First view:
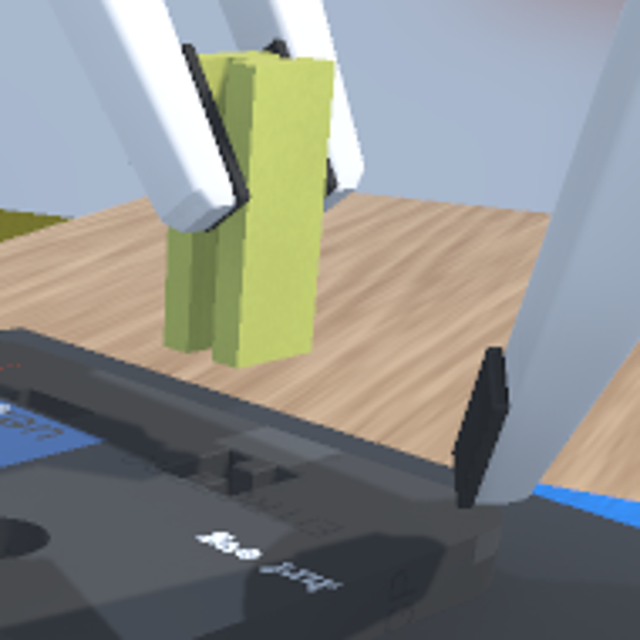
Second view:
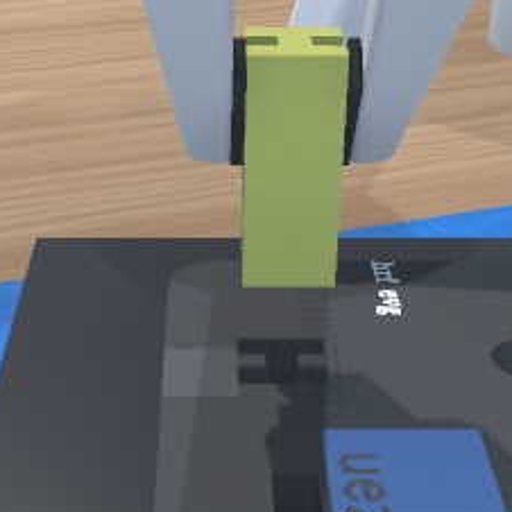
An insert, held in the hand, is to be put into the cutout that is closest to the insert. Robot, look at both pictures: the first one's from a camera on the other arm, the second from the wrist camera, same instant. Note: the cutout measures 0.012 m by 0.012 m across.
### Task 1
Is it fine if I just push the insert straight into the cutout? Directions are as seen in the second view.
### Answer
Yes. It's lined up and straight, so guide it straight in.
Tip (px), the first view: (237, 349)
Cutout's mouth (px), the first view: (229, 471)
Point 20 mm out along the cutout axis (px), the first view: (240, 293)
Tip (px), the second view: (286, 266)
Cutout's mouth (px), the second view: (282, 359)
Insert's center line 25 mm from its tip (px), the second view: (293, 76)
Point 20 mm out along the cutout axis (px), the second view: (287, 223)
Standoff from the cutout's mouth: 14.0 mm
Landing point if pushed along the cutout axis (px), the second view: (282, 359)
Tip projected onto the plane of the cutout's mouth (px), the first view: (229, 471)
